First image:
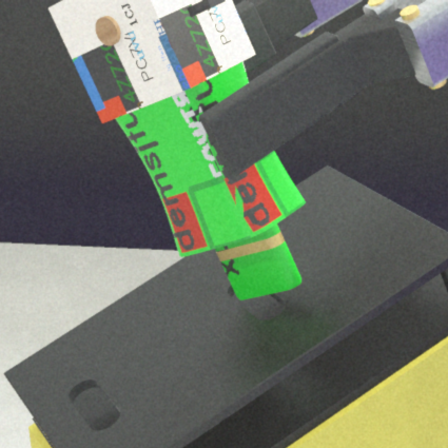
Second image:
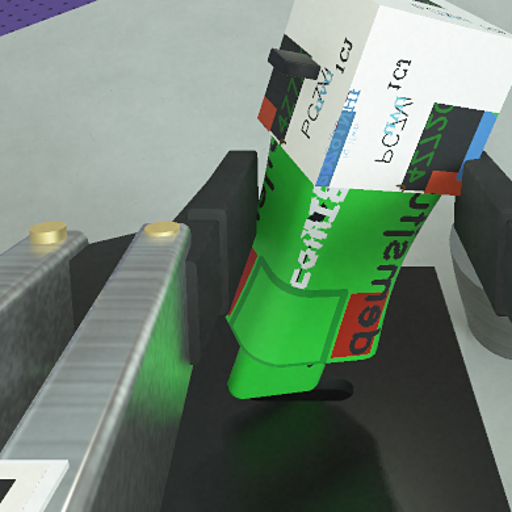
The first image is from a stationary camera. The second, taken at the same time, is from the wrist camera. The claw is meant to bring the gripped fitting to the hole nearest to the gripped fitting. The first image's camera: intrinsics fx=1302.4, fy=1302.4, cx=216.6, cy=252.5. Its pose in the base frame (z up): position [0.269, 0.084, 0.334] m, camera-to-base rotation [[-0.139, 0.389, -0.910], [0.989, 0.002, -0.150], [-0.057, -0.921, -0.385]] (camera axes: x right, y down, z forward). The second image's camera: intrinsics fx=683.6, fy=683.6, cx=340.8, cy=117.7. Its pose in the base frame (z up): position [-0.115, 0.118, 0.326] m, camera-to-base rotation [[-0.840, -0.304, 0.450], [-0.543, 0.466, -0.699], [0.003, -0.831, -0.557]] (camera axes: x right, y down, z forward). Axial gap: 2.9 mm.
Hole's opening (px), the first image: (255, 297)
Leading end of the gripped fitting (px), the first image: (270, 291)
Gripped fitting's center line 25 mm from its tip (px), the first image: (232, 207)
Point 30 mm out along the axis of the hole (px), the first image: (213, 210)
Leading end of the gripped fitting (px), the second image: (273, 385)
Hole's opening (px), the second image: (298, 389)
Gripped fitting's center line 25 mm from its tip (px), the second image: (306, 296)
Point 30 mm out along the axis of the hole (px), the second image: (297, 270)
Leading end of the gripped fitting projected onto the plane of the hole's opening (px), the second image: (273, 397)
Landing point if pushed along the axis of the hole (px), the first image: (273, 299)
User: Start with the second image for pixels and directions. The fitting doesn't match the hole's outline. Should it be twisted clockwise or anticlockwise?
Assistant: clockwise
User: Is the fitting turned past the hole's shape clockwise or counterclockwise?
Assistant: counterclockwise
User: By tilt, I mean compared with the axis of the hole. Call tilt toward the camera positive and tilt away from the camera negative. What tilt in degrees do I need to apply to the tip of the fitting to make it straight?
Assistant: +8°
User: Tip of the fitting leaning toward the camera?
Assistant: No
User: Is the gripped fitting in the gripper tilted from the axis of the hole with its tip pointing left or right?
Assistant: Left
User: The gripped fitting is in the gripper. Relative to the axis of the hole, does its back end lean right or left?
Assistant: Right
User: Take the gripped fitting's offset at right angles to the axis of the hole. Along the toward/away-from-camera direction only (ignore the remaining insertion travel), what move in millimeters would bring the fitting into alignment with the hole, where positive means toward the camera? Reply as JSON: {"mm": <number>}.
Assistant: {"mm": -3}
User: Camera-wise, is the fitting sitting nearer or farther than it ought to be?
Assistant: nearer
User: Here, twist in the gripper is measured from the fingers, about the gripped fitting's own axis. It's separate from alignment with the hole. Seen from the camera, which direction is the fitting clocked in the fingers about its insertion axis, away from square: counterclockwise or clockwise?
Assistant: counterclockwise
